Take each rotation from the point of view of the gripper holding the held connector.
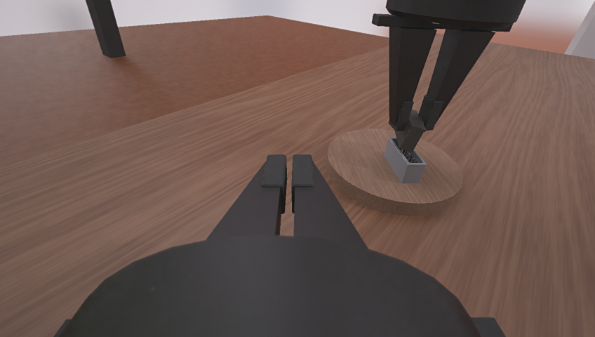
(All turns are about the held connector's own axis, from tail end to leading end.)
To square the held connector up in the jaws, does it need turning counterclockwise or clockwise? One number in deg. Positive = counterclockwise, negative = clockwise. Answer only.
19

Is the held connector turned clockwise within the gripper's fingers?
yes
